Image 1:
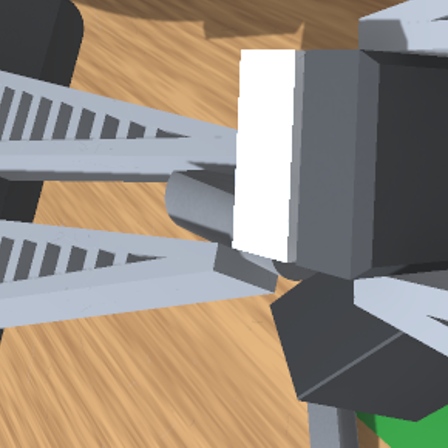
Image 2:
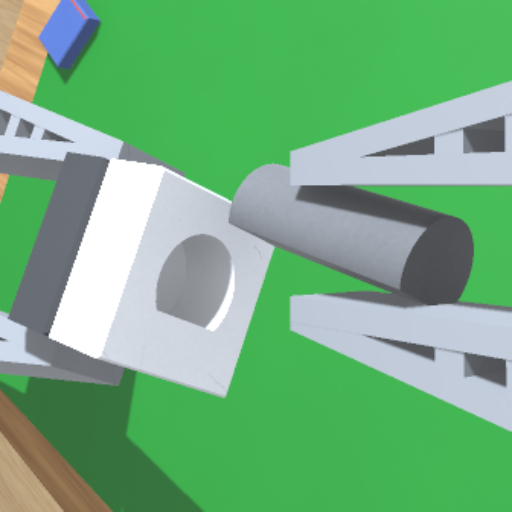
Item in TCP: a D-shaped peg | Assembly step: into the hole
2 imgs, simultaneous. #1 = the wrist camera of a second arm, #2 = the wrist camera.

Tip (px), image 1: (304, 237)
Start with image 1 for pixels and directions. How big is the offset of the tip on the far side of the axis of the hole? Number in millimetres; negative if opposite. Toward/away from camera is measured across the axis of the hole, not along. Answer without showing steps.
6.4
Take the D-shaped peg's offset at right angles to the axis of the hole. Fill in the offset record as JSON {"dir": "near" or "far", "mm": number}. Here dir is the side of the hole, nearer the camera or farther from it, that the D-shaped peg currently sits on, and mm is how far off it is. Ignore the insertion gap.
{"dir": "far", "mm": 6.4}
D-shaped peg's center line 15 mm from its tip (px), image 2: (348, 240)
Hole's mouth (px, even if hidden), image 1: (306, 148)
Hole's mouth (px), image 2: (196, 288)
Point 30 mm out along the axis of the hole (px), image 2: (379, 343)
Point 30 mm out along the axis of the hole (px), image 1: (185, 134)
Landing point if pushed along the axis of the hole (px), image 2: (244, 206)
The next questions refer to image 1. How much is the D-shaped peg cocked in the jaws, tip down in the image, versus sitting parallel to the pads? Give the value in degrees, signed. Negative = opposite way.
14
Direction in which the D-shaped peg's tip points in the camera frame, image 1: [0.50, 0.13, -0.86]
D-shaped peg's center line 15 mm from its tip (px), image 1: (242, 211)
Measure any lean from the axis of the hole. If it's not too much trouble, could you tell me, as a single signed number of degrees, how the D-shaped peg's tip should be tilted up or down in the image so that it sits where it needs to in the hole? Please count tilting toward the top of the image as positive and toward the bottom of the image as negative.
+7°
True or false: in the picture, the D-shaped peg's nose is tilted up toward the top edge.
False
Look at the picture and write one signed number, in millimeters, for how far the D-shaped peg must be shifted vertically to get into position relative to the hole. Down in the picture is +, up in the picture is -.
-13.5 mm
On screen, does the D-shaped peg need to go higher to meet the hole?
Yes
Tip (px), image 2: (264, 210)
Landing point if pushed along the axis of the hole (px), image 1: (322, 241)
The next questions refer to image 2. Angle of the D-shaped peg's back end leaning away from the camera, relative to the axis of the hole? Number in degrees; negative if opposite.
0
